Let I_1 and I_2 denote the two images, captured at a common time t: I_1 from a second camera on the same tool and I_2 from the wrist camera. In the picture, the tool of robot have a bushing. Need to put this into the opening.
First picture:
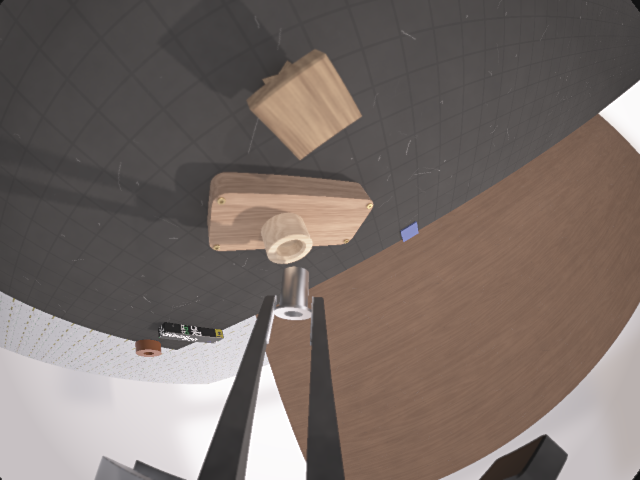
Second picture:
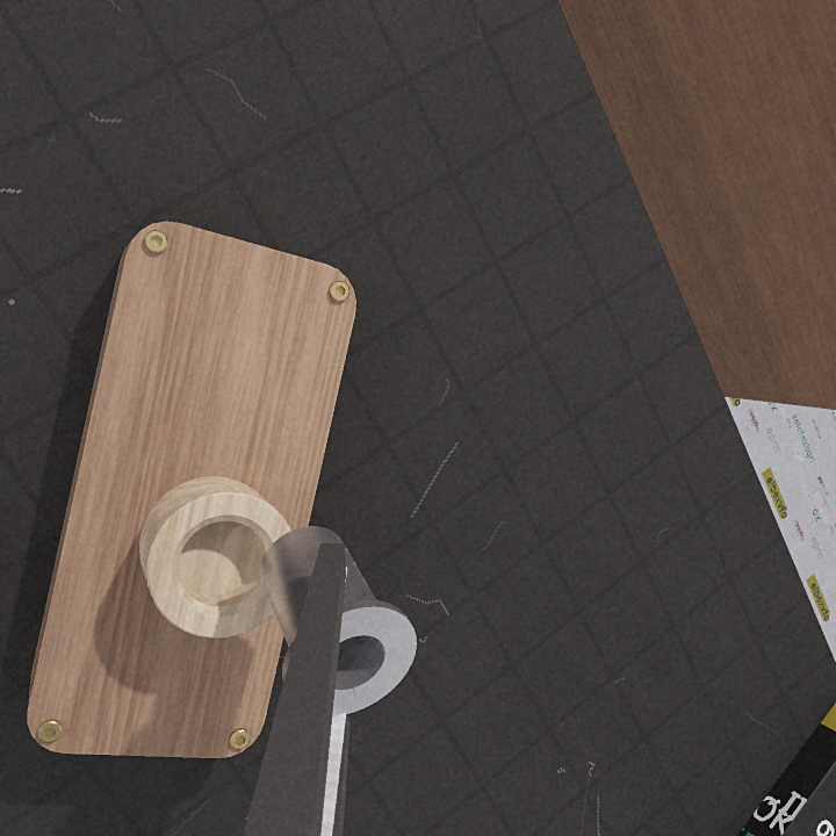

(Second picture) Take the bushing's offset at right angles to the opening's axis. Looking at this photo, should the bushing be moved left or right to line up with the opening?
It should be moved left.
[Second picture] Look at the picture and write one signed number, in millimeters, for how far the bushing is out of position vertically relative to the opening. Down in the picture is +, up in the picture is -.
-1.7 mm
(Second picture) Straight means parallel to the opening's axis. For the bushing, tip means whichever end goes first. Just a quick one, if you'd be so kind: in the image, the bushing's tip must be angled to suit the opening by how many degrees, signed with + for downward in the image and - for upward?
+21°
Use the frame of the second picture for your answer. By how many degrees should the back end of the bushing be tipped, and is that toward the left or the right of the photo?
3°, toward the left.
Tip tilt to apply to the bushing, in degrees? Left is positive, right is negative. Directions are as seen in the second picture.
-3°
